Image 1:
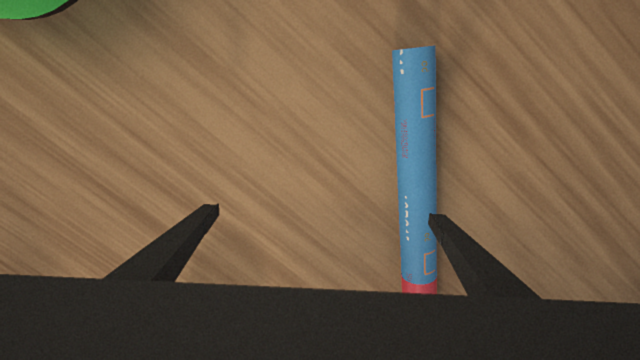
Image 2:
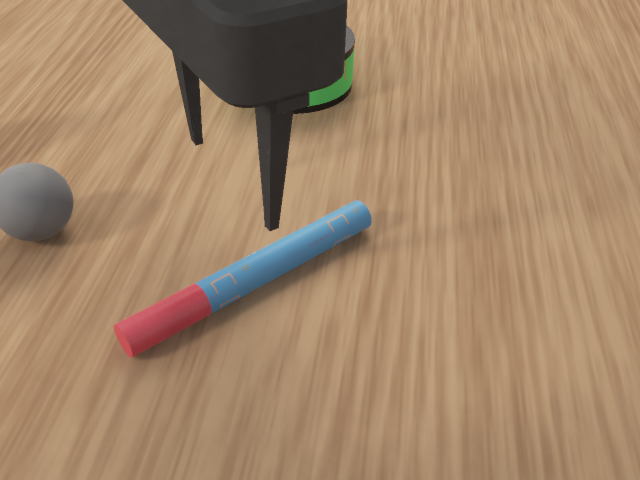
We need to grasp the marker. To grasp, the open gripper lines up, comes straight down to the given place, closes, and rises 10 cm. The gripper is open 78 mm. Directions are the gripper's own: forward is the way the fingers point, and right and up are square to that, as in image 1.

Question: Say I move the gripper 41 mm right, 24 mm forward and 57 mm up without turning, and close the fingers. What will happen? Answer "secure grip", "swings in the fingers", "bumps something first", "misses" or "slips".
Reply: secure grip

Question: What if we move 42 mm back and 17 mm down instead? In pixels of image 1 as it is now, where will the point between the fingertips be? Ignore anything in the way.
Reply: (318, 331)

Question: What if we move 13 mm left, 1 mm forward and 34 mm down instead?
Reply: (289, 287)

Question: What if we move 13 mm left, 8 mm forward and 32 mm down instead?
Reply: (290, 273)

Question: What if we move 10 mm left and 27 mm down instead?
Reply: (295, 275)

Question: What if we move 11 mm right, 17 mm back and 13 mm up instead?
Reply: (358, 200)

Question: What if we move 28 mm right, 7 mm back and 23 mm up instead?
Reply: (409, 161)
